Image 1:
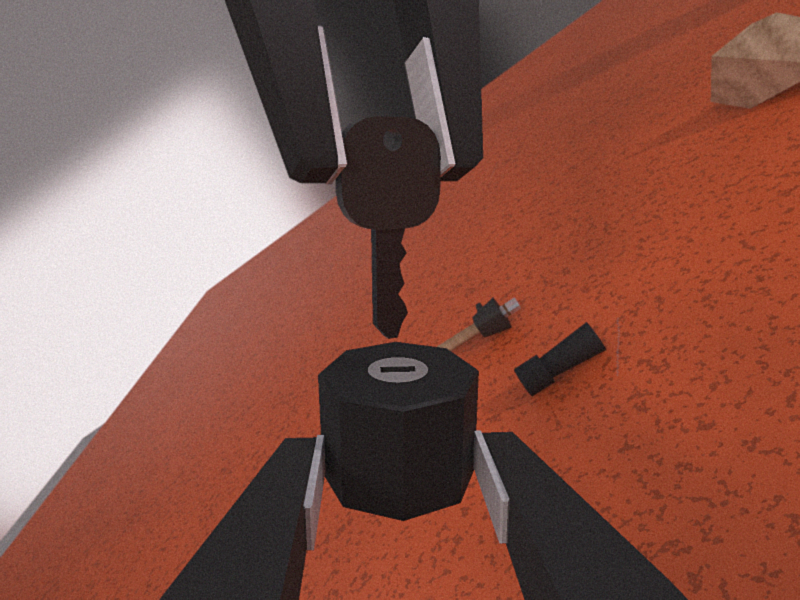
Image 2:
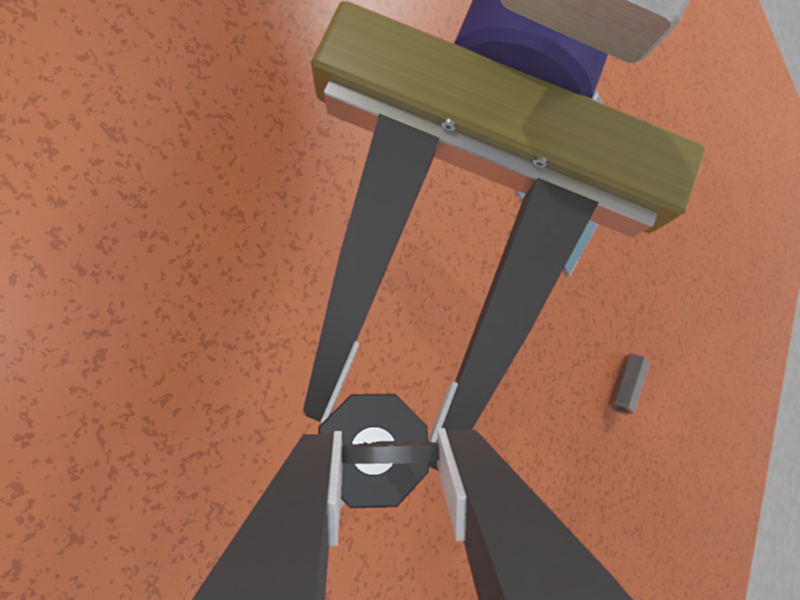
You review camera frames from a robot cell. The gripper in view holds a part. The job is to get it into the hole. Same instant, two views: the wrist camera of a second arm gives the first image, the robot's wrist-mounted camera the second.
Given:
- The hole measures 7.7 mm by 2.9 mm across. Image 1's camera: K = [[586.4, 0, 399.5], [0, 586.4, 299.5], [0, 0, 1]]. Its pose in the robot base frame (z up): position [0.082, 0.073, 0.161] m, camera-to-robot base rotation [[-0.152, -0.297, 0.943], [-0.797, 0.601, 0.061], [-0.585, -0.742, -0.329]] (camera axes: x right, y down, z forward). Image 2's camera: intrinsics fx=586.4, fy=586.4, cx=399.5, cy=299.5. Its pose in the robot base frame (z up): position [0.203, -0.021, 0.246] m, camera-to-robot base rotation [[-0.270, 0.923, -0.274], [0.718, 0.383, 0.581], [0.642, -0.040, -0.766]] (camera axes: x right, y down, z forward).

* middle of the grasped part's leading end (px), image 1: [390, 336]
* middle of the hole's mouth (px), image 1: [397, 369]
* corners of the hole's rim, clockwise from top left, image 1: [380, 367], [414, 366], [415, 371], [380, 372]
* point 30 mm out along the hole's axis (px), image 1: [397, 234]
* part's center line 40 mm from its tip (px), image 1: [388, 140]
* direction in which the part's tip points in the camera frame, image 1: [0.00, 0.97, 0.23]
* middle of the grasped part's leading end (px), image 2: [383, 444]
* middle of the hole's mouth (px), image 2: [374, 450]
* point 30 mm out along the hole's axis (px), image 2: [380, 449]
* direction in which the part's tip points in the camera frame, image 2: [-0.07, 0.19, 0.98]
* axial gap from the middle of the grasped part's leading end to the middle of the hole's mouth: 8.5 mm
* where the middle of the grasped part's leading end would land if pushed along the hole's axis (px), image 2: [381, 445]
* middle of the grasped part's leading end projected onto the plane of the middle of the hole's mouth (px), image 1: [390, 373]

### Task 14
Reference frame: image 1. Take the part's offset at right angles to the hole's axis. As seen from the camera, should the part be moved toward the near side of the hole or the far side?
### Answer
far

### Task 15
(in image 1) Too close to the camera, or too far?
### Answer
Too close.

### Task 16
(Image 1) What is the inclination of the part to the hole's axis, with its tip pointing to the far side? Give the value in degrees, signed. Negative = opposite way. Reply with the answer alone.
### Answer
-4

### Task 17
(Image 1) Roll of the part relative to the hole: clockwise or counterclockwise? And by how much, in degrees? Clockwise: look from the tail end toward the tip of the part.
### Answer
counterclockwise, 23 degrees

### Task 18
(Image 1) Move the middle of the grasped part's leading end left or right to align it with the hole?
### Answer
right

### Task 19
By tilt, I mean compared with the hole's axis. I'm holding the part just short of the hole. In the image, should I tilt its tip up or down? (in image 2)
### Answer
Down

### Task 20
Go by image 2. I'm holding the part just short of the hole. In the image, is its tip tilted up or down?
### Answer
Up

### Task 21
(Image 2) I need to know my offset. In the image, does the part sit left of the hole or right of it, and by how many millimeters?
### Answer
Right of it, 2.3 mm

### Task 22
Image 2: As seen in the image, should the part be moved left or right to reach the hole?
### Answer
Left
